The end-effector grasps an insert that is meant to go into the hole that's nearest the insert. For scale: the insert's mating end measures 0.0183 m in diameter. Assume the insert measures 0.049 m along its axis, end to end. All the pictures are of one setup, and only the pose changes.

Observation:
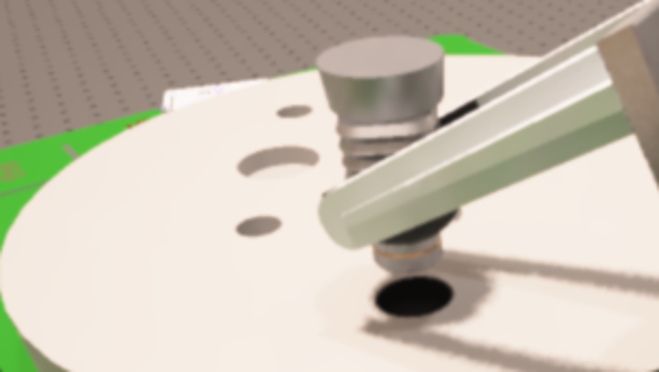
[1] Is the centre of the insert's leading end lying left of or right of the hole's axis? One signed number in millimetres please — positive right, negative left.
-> 0.0
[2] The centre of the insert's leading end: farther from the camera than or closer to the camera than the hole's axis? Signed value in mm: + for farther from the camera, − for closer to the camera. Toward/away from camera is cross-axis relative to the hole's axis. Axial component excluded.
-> 0.0
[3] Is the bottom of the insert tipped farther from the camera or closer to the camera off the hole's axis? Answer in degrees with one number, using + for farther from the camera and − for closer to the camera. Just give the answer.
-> 0
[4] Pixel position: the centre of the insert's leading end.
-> (408, 257)
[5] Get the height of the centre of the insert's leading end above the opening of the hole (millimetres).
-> 11.7 mm

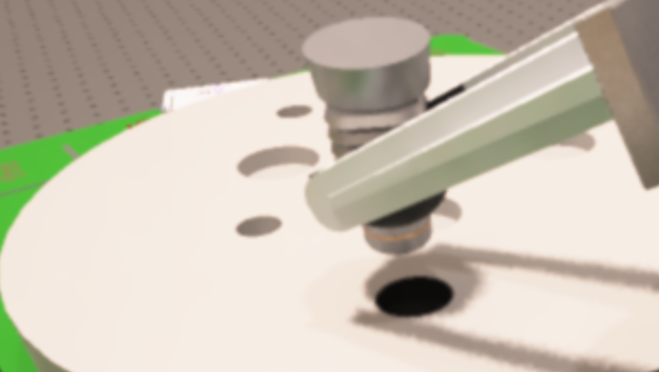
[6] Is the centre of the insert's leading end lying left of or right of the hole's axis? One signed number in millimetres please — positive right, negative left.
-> -1.7
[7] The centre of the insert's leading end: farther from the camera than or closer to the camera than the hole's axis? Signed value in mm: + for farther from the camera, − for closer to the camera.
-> 7.1
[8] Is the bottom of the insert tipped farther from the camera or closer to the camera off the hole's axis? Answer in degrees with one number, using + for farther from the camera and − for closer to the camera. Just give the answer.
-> 5
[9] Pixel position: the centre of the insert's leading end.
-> (399, 236)
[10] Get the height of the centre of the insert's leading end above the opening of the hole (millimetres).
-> 14.2 mm

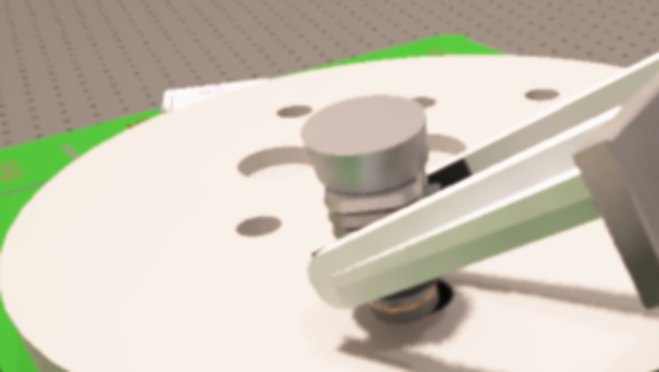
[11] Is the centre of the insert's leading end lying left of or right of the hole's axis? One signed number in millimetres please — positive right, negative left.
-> -2.9
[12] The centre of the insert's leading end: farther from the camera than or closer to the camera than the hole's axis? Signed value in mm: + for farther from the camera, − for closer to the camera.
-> -5.2
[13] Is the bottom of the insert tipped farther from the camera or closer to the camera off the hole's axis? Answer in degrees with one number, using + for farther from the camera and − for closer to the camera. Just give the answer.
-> 5
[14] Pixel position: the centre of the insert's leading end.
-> (404, 303)
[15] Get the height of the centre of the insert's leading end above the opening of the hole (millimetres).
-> 1.0 mm

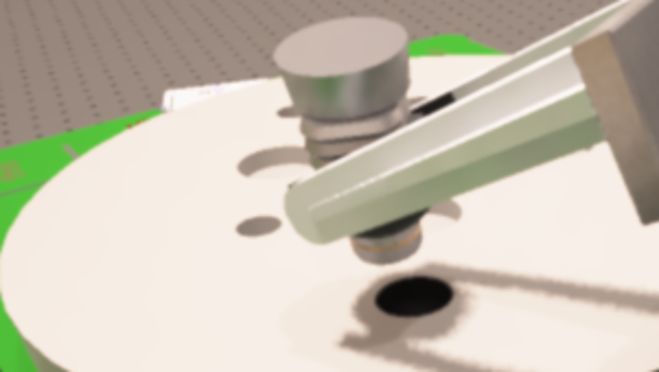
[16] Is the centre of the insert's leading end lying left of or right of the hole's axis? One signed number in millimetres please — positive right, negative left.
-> -4.7
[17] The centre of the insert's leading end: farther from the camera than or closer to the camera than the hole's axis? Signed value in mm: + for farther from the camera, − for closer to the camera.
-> -2.7
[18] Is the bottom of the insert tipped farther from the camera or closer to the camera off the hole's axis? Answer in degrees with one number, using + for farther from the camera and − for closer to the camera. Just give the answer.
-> 6
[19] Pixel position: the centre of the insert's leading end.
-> (388, 245)
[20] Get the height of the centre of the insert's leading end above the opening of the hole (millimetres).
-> 17.1 mm

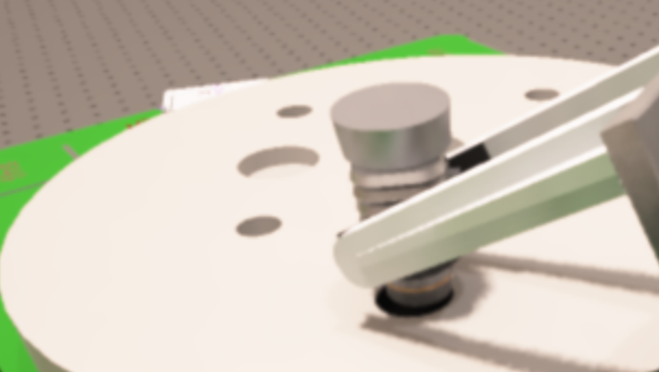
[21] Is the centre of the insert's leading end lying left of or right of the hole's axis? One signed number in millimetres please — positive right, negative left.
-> 2.1
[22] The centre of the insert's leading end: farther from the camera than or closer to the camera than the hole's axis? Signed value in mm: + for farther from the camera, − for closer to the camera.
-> 3.0
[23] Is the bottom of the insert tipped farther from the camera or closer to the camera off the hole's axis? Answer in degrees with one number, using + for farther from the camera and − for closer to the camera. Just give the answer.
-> 2
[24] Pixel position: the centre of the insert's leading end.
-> (420, 288)
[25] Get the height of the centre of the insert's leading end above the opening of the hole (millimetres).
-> 0.5 mm

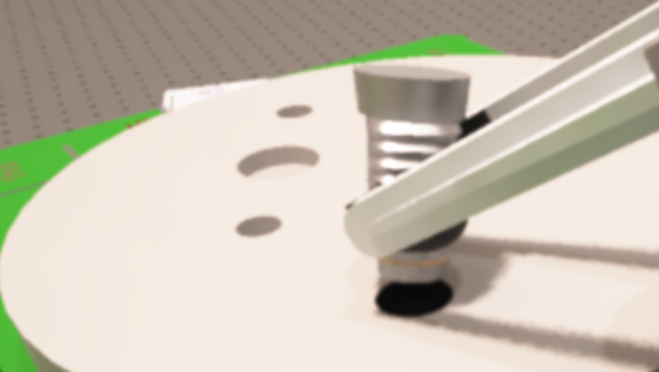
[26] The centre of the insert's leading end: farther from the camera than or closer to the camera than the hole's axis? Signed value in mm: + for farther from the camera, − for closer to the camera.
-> 3.6
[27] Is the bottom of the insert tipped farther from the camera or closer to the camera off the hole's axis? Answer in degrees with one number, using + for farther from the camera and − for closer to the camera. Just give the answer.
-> -11
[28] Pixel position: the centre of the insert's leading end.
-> (411, 272)
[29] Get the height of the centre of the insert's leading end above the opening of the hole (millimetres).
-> 5.2 mm

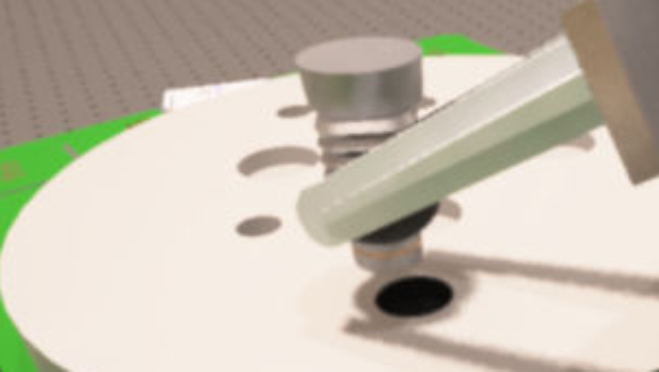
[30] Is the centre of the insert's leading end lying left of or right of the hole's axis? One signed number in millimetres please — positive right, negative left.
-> -5.1
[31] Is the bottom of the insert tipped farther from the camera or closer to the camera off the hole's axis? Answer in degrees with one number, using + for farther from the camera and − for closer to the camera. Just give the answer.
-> -2
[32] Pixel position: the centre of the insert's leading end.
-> (389, 257)
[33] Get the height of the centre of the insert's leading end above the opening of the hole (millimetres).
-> 11.9 mm
